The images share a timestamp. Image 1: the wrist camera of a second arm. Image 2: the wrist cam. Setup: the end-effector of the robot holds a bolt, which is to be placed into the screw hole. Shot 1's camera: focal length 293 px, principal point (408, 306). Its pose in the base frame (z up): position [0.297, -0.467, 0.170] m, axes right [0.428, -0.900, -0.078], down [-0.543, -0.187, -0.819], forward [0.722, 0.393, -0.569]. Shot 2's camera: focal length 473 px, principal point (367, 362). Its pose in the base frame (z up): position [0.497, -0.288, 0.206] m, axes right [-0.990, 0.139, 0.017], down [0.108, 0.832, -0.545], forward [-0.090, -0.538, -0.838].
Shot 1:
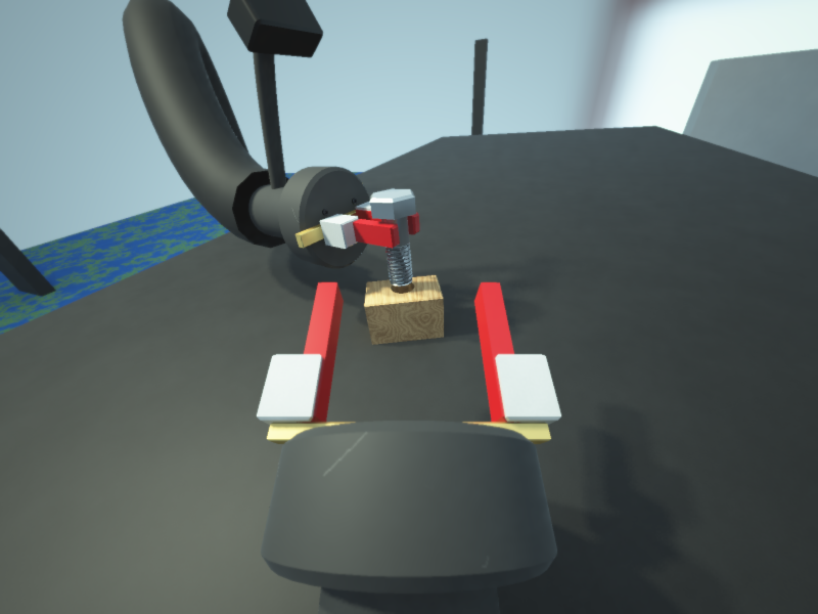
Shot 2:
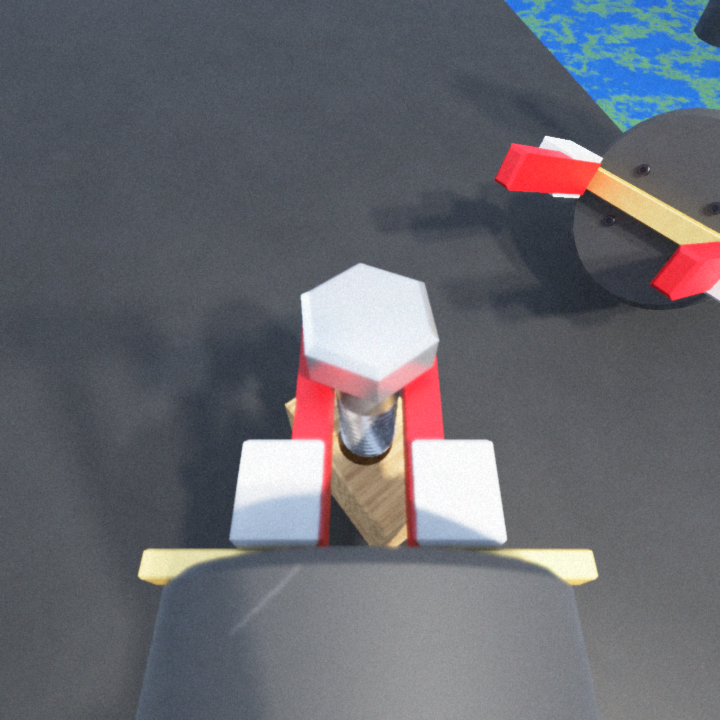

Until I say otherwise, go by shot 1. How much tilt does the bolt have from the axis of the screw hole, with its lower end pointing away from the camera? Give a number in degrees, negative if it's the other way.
-1
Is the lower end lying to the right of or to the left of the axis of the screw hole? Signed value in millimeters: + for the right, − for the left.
-0.5
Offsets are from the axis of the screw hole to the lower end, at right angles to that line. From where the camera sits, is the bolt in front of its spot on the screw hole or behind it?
in front
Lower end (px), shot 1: (401, 281)
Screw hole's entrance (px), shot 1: (402, 287)
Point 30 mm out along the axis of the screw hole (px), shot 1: (399, 254)
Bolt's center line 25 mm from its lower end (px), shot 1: (398, 253)
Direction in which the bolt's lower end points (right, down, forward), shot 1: [0.08, 0.83, 0.55]
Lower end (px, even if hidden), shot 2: (367, 432)
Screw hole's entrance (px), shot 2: (365, 439)
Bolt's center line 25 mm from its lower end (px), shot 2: (367, 400)
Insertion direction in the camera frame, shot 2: [-0.02, 0.54, 0.84]
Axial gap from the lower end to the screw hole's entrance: 6.2 mm
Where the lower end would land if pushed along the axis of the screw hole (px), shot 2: (367, 439)
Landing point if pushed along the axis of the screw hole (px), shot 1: (402, 287)
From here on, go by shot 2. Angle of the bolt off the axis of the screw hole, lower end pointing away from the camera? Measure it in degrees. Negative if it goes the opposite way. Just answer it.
+1
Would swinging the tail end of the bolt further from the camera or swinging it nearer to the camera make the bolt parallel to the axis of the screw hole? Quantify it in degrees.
1° further
